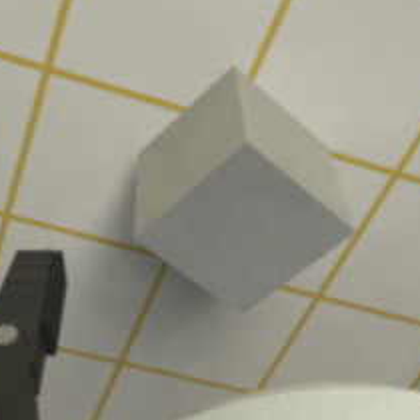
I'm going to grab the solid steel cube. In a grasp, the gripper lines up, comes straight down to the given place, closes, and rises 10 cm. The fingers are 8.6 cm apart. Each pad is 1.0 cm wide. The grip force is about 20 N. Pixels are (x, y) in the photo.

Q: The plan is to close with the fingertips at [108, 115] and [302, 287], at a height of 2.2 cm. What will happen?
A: It's held firmly, and lifts cleanly.
